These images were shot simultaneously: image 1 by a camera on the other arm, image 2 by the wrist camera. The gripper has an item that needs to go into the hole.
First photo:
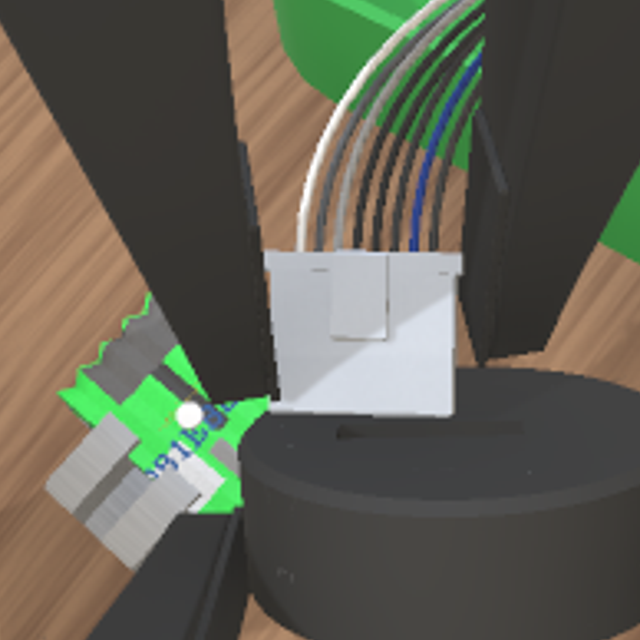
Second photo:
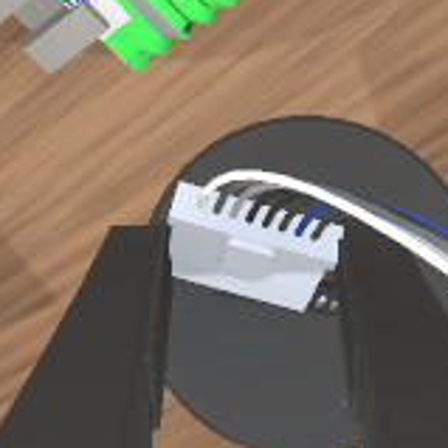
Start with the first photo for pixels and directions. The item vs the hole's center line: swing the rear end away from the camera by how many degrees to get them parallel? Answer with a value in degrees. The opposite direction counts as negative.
-15

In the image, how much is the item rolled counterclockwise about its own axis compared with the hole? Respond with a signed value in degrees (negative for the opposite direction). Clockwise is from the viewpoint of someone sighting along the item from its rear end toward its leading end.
-5

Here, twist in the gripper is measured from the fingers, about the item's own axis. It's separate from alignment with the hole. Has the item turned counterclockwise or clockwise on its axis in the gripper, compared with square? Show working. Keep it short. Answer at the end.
Across its leading end, its midline runs from (272, 411) to (453, 416)
Square in the fingers, that would run from (270, 412) to (452, 415)
So it's rolled about 14° clockwise
Answer: Clockwise
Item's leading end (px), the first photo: (362, 414)
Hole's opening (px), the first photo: (430, 429)
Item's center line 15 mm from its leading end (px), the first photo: (365, 269)
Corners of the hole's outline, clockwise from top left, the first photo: (339, 424), (522, 420), (524, 434), (335, 438)
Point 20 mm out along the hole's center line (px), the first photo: (424, 238)
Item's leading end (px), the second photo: (236, 278)
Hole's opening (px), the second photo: (287, 290)
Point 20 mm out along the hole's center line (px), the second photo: (305, 263)
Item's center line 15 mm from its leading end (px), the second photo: (255, 228)
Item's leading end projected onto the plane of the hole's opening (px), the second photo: (236, 281)
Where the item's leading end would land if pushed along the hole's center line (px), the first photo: (362, 430)

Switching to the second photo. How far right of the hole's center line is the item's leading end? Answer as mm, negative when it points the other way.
-6.9

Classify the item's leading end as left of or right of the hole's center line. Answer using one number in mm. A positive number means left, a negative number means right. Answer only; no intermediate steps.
6.9

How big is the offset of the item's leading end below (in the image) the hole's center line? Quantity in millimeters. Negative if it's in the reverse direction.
-1.2

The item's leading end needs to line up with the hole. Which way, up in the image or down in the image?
Down
